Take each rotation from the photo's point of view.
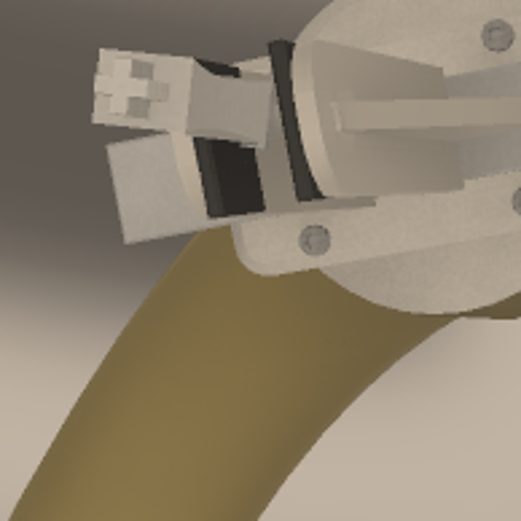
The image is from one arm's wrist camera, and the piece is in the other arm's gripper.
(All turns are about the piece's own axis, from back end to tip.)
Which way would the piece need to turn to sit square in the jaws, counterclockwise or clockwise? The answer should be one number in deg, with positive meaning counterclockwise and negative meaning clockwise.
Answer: 17
